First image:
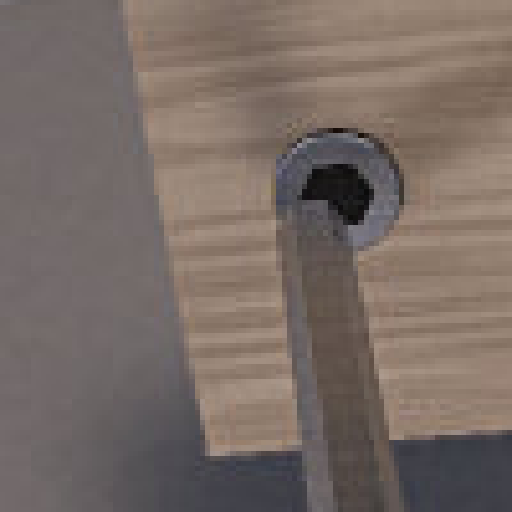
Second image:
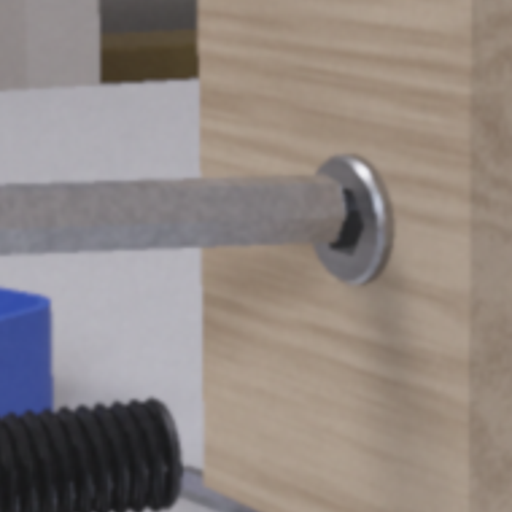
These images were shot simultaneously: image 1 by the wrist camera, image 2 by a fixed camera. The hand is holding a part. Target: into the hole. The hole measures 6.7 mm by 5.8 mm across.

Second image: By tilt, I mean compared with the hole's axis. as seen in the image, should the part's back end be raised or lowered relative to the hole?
it should be lowered.

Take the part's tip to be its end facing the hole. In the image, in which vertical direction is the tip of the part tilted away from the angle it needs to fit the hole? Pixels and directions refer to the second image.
Down

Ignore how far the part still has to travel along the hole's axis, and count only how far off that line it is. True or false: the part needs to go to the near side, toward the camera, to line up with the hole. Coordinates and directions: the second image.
False

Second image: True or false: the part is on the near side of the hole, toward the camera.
True

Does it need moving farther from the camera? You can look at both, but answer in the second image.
Yes.

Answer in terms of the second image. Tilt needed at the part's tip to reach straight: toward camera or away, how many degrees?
Away, 9°

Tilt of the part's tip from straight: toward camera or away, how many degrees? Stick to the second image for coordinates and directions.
Toward, 9°

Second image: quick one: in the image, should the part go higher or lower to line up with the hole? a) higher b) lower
b

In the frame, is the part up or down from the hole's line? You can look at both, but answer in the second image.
It's up from the line in the frame.

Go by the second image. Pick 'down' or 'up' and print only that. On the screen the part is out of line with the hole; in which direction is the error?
up
